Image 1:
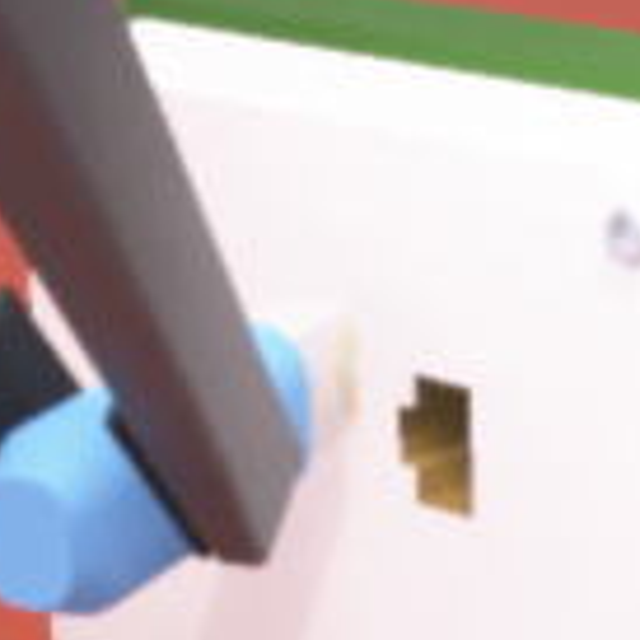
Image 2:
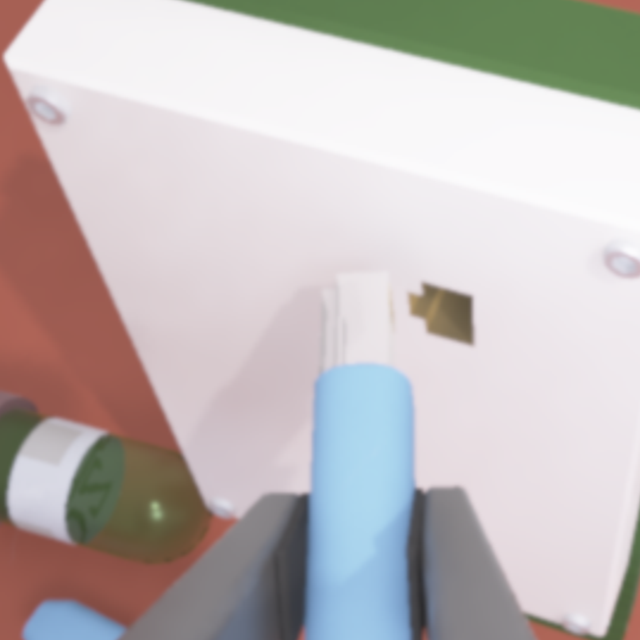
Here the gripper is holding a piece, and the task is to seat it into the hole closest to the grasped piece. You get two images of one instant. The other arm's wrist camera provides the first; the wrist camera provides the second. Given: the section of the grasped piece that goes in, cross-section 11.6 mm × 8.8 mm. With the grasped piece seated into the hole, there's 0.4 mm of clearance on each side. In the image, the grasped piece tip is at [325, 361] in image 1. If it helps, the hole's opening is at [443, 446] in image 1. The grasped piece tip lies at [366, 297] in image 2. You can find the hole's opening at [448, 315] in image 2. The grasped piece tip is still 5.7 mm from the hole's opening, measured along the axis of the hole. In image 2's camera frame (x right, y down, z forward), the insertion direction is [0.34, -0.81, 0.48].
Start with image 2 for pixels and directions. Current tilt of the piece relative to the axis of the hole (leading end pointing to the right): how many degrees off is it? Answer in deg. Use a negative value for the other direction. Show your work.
Leading end at [366, 297]
30 mm back along its center line: [363, 503]
If it were straight, that would be at [271, 491]
The difference has a component of 88.3 px to the right
At about 8.42 px/mm, that's 88.3 / 8.42 = 10.5 mm
Its rear end leans asin(10.5 / 30) = 20° that way, so its leading end points to the left
Answer: -20

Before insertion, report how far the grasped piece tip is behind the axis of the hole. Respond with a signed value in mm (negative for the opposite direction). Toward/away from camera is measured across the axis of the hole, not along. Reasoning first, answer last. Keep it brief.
Image 2: leading end at [366, 297], hole at [448, 315]
Image 1: leading end at [325, 361], hole at [443, 446]
Let g be the gap along the axis, d the offset away from image 2's camera, and s the offset to the right in image 2
s ≈ -10.9 mm
In image 2 it looks 2.4 mm out along the axis: 0.85 g + 0.53 d + 0.02 s = 2.4
In image 1 it looks -10.4 mm across the axis (down is positive): 0.76 d + 0.65 s = -10.4
Solving: g = 5.8 mm, d = -4.4 mm
Answer: -4.4

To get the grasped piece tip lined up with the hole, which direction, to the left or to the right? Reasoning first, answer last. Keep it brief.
Leading end at [366, 297], hole at [448, 315]
Gap along the axis ≈ 5.7 mm
Pushed straight in, it lands at [382, 264]
Its miss has a component of 80.9 px to the left
Scale that way ≈ 7.43 px/mm
Offset = 80.9 / 7.43 = 10.9 mm
Answer: Right

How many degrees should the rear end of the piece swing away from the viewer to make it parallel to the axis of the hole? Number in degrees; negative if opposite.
7
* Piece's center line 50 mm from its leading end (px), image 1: [54, 525]
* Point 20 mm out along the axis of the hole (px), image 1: [278, 498]
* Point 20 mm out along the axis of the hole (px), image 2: [395, 435]
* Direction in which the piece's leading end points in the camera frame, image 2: [-0.03, -0.85, 0.52]
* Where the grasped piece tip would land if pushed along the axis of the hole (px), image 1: [371, 348]

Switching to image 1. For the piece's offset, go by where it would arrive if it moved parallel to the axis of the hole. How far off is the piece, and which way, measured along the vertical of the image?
10.3 mm toward the top
